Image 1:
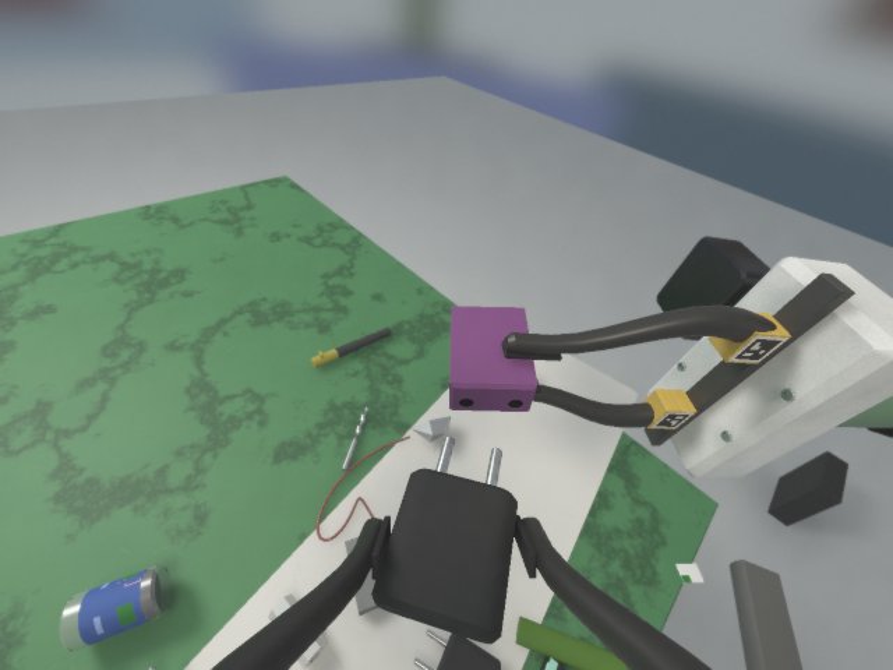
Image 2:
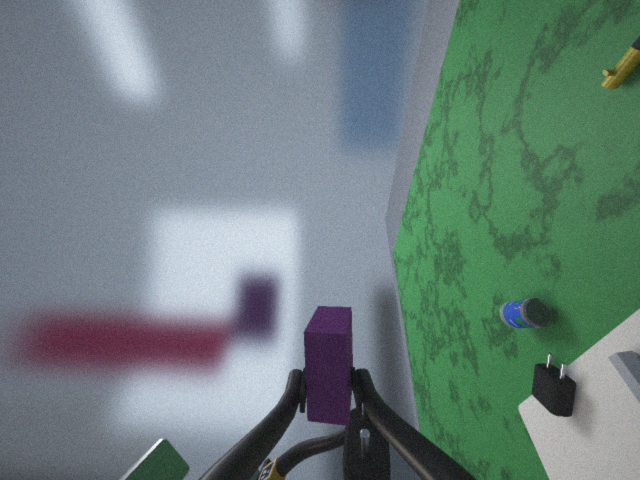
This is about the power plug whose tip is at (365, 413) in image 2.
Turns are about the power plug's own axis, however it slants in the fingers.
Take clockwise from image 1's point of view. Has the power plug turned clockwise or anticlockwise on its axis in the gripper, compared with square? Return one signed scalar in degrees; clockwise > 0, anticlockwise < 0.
0
